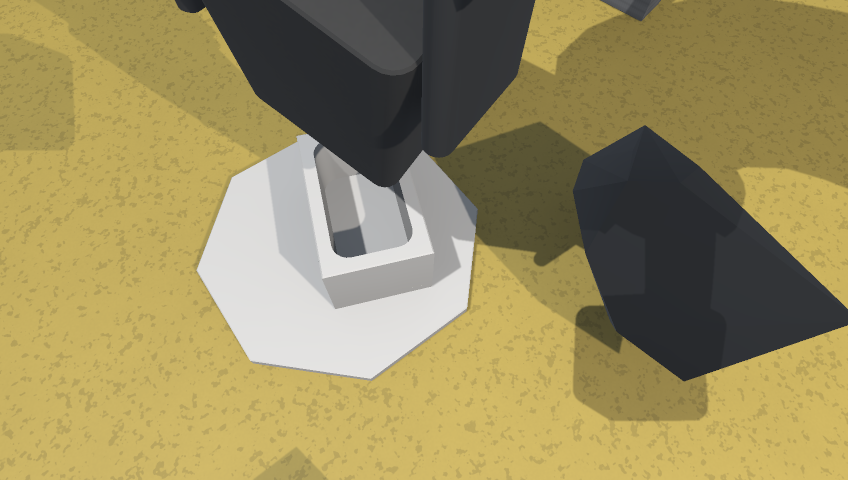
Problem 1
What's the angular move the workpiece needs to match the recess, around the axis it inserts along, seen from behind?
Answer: 40 degrees clockwise
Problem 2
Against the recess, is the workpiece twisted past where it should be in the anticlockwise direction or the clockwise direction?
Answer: anticlockwise
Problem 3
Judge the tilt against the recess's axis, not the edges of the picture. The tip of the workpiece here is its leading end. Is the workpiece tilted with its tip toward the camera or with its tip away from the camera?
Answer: It's tilted 20° with its tip away from the camera.
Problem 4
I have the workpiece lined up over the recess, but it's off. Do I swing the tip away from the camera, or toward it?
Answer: Toward the camera.
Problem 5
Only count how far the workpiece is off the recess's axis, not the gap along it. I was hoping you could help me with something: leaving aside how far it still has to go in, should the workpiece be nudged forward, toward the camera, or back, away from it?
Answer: back
